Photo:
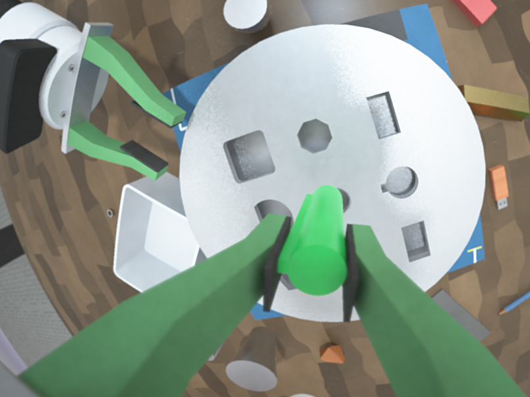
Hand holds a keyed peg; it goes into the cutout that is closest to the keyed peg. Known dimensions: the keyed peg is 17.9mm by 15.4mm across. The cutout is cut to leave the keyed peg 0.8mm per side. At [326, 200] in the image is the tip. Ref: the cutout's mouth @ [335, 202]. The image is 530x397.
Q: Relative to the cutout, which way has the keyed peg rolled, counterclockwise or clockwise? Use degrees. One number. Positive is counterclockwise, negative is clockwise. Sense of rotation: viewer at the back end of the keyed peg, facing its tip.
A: -24.0
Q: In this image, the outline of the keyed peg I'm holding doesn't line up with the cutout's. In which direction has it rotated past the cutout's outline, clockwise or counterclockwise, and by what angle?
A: Clockwise, 24.0°.
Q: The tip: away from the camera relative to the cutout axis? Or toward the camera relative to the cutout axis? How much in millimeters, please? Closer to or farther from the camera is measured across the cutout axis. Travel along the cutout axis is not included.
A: Toward, 11.4 mm
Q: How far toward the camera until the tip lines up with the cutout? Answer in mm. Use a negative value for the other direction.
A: -11.4
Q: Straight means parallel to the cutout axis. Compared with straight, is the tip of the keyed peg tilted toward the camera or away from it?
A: The tip is tilted 2.9° away from the camera.
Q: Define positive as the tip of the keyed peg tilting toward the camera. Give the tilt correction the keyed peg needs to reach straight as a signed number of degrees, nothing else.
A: 2.9
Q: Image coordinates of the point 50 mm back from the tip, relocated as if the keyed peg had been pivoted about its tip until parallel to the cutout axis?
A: [322, 245]
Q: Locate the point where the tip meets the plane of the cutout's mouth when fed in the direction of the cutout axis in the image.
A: [328, 184]
